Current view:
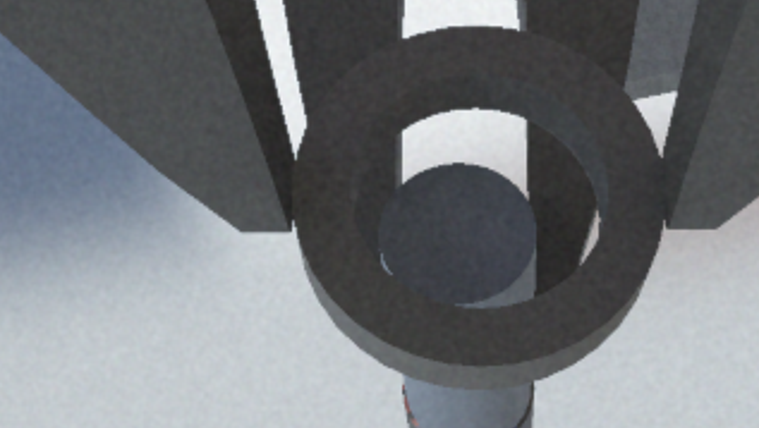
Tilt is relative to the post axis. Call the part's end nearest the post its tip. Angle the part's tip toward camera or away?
toward
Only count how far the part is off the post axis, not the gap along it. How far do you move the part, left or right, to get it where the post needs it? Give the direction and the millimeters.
2.3 mm left
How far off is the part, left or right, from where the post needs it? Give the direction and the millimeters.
2.3 mm right
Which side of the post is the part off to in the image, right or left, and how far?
Right, 2.3 mm
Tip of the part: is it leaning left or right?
Left.
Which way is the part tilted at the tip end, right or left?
Left
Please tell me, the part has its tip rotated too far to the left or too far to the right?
Too far to the left.
